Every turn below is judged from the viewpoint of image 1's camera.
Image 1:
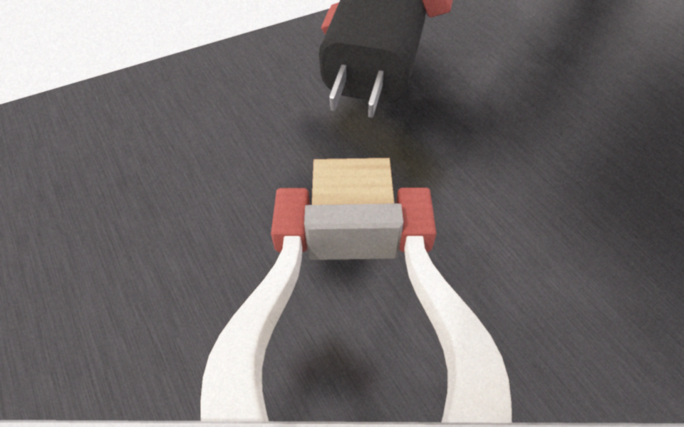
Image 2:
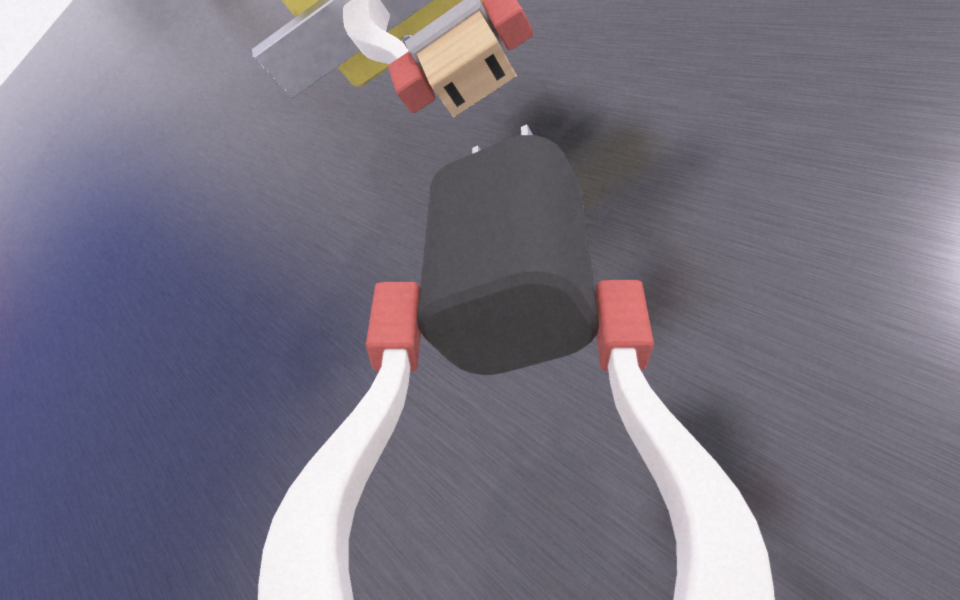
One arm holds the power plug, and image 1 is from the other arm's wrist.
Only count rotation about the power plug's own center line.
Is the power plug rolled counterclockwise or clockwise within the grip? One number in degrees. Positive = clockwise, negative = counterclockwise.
26.2
